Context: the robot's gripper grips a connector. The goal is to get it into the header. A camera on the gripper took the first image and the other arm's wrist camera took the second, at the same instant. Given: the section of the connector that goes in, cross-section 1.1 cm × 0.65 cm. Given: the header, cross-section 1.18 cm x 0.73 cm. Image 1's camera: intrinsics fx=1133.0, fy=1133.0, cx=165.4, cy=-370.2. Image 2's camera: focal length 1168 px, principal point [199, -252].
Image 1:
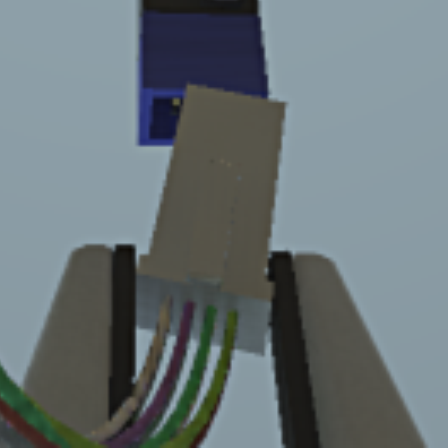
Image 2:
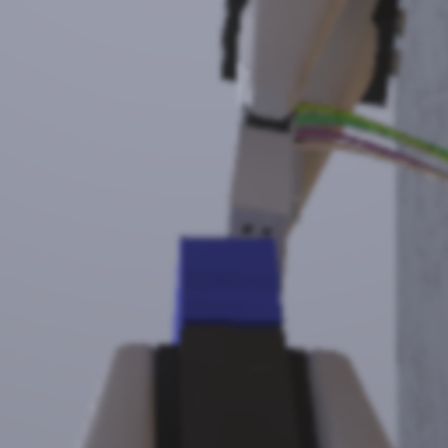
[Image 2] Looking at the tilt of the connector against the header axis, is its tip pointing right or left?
Left
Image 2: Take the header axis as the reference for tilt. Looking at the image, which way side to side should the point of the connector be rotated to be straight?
Right
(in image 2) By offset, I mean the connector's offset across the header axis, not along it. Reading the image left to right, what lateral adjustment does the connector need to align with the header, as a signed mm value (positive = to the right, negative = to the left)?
-3.6 mm
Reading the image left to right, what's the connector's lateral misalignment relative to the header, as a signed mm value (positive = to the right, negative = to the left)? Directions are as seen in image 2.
+3.6 mm
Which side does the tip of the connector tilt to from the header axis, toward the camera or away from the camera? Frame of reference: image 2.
Toward
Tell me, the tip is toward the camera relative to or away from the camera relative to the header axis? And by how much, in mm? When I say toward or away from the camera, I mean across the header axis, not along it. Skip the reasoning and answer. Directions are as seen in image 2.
Toward, 2.8 mm
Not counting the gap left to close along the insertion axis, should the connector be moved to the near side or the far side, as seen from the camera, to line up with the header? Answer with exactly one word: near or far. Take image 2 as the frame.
far
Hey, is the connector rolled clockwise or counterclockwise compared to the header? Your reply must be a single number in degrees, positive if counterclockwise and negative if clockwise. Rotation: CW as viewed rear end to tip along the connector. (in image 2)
1
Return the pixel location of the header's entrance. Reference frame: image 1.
[202, 119]
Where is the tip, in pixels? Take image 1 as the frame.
[234, 113]
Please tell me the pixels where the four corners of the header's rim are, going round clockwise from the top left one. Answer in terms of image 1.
[152, 96], [256, 99], [250, 141], [148, 138]
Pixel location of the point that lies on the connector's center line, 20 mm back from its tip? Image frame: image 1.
[207, 270]
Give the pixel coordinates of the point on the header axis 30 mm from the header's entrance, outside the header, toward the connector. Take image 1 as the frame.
[217, 406]
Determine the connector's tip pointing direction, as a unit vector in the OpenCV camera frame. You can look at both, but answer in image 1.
[0.18, -0.35, 0.92]
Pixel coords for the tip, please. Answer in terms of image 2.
[254, 257]
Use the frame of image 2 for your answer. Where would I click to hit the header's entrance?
[222, 293]
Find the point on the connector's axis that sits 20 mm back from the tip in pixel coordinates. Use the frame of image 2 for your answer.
[262, 171]
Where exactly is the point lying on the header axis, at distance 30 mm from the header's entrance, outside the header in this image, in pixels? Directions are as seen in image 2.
[213, 117]
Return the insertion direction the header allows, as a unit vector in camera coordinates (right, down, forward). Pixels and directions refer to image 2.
[0.02, 0.31, -0.95]
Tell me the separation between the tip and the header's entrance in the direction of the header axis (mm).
1.6 mm
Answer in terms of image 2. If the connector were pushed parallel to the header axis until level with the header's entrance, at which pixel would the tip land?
[255, 268]
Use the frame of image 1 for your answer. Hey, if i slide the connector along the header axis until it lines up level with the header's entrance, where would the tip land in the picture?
[233, 101]
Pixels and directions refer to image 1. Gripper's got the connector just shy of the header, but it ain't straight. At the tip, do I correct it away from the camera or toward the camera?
Toward
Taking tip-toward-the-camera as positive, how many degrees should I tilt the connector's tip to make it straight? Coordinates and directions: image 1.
9 degrees
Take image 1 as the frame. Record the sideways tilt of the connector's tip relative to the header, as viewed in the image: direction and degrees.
Right, 11°
